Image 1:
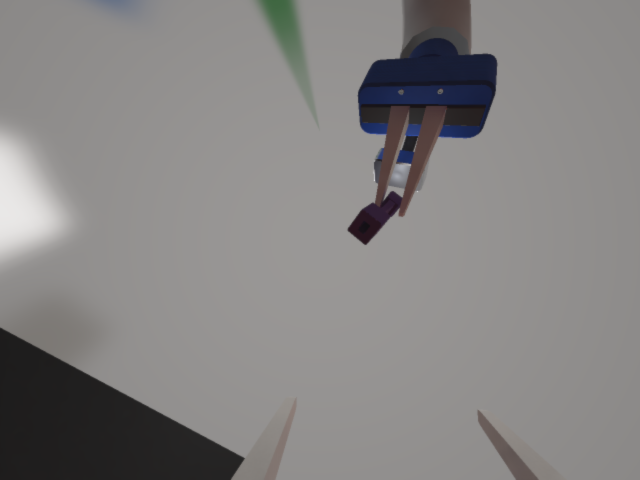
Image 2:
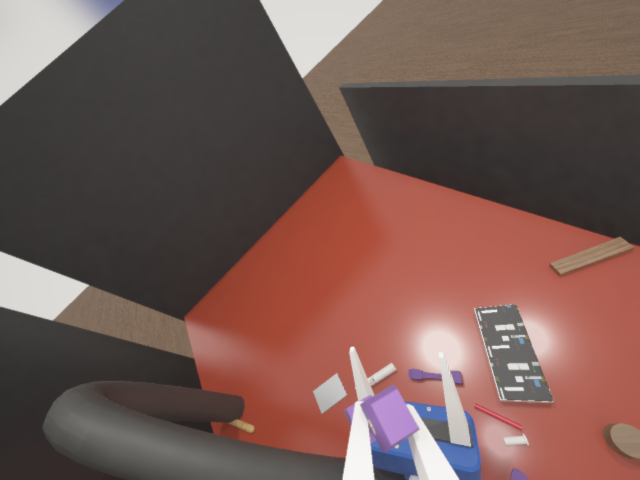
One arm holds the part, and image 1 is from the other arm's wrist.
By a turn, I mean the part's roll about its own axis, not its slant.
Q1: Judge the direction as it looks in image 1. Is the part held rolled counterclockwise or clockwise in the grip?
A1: Clockwise
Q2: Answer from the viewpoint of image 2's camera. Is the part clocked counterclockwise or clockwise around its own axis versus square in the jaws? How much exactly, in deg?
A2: Counterclockwise, 29°
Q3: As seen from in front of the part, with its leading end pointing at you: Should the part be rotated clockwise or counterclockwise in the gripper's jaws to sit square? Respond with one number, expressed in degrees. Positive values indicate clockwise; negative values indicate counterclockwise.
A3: -29
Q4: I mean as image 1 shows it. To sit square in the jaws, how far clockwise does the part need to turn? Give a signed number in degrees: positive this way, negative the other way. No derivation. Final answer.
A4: -29
